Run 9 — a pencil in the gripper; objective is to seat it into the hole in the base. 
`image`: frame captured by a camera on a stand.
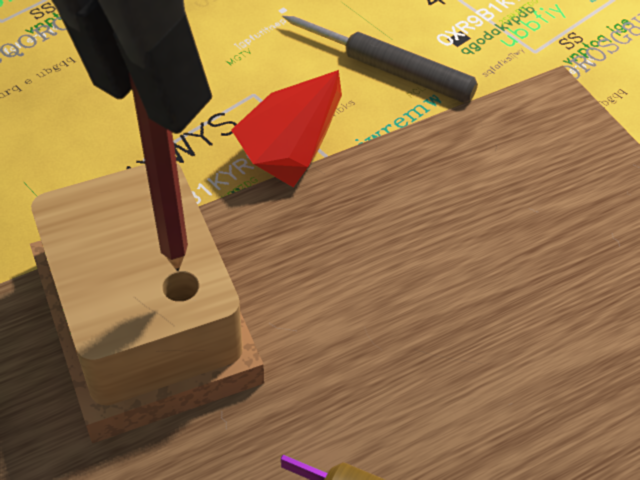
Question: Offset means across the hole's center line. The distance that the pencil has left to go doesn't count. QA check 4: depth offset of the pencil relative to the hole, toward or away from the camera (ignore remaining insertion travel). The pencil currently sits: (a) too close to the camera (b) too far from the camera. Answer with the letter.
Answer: a

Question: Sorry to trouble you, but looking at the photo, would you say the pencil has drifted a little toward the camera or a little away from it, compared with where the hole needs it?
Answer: toward

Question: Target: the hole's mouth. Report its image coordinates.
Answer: (180, 286)

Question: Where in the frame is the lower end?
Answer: (177, 270)

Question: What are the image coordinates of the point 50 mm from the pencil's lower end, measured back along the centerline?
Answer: (160, 160)

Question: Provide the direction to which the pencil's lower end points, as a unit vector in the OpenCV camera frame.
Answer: [-0.02, 0.61, 0.79]

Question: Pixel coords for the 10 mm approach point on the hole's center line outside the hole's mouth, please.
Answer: (177, 267)

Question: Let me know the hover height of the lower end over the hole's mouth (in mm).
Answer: 12.6 mm

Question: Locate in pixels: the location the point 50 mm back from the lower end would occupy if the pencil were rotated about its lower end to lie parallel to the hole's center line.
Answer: (161, 160)
